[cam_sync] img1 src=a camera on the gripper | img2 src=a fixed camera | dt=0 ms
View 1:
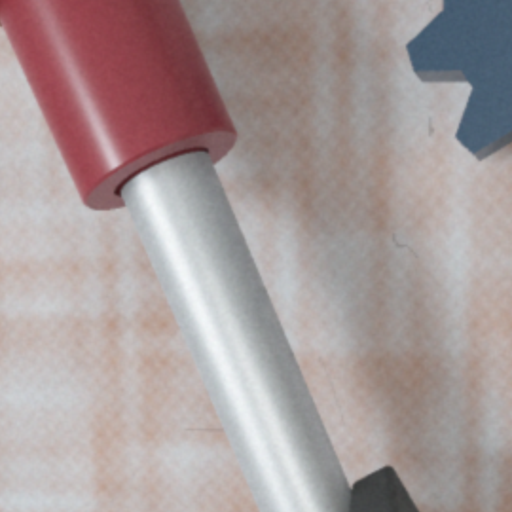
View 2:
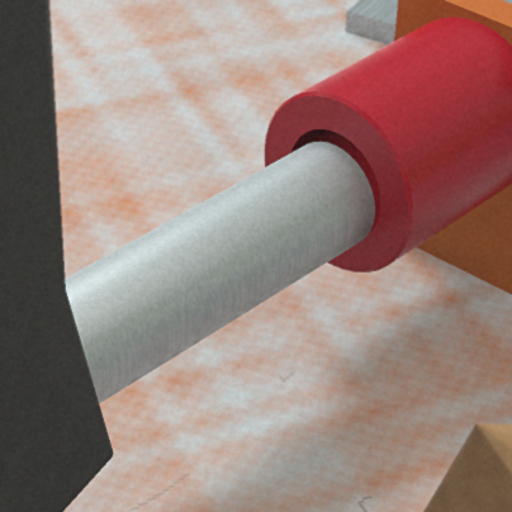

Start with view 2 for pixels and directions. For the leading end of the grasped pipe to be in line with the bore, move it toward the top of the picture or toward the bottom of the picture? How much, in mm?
Up, 0.8 mm
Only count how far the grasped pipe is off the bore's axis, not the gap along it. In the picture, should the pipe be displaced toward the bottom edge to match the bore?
No
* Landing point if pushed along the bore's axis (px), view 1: (164, 173)
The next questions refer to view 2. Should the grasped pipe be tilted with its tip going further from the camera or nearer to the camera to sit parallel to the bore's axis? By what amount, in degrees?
Further, 0.5°
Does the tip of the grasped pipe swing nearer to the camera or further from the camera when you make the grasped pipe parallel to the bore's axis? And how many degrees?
Further, 0.5°
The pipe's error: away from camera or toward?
Away from the camera.
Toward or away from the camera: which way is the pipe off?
Away from the camera
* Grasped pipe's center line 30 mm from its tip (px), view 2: (154, 298)
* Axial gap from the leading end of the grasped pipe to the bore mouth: 0.2 mm
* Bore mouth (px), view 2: (334, 185)
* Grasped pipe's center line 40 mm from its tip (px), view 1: (282, 447)
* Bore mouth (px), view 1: (161, 172)
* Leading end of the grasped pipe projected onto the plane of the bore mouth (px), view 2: (333, 193)
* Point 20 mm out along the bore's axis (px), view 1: (223, 310)
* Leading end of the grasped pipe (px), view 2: (332, 194)
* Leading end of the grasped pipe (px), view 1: (165, 174)
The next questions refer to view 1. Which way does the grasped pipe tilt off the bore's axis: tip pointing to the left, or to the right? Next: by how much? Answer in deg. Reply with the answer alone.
Right, 0.7°
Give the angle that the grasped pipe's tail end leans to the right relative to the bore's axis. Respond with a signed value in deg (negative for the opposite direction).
-0.7
